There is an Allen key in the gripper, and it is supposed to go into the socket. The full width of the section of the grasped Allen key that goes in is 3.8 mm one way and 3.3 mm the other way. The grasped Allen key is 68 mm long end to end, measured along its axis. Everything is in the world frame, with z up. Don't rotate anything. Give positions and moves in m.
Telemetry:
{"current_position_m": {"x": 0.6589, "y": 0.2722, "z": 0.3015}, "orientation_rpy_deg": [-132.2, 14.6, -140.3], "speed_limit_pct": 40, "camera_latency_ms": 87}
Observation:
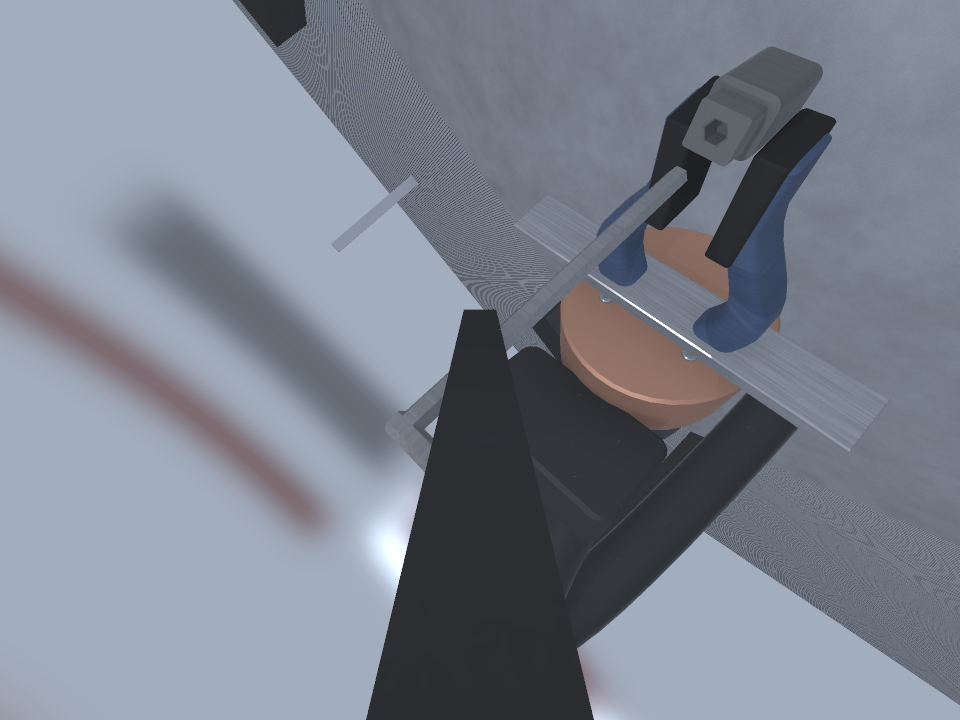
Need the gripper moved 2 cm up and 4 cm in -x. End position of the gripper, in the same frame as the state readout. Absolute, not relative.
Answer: {"x": 0.6189, "y": 0.2722, "z": 0.3215}
